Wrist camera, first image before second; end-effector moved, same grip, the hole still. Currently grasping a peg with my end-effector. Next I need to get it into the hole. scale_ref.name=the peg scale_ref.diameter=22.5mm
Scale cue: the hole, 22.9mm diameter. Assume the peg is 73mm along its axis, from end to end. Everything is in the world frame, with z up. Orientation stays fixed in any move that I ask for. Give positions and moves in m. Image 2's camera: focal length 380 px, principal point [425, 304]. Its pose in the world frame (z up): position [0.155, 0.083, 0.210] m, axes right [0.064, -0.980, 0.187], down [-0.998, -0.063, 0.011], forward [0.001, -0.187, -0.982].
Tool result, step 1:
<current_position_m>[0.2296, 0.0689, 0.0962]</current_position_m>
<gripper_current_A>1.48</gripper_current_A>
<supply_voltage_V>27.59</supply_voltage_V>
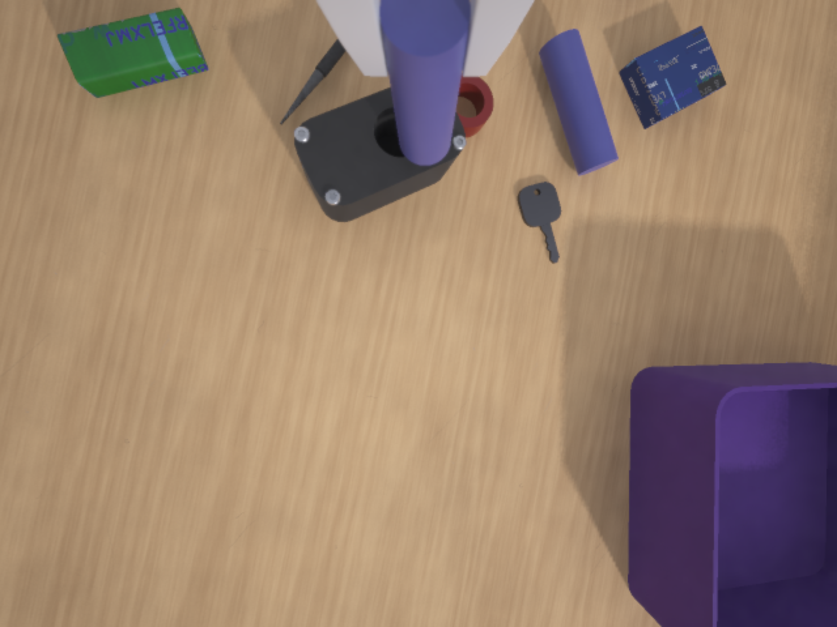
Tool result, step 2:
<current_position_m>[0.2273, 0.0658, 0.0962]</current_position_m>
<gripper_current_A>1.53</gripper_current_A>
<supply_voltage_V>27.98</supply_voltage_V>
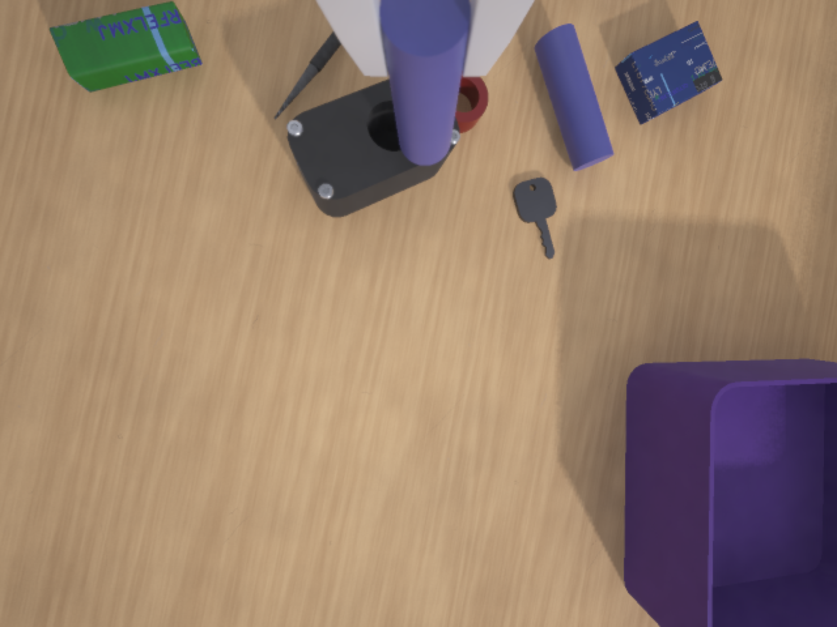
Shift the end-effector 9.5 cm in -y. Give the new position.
[0.2273, -0.0292, 0.0962]
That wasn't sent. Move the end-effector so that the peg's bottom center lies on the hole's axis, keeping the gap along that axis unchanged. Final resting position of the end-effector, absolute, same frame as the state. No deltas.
[0.2353, 0.0797, 0.0962]
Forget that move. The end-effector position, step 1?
[0.2296, 0.0689, 0.0962]
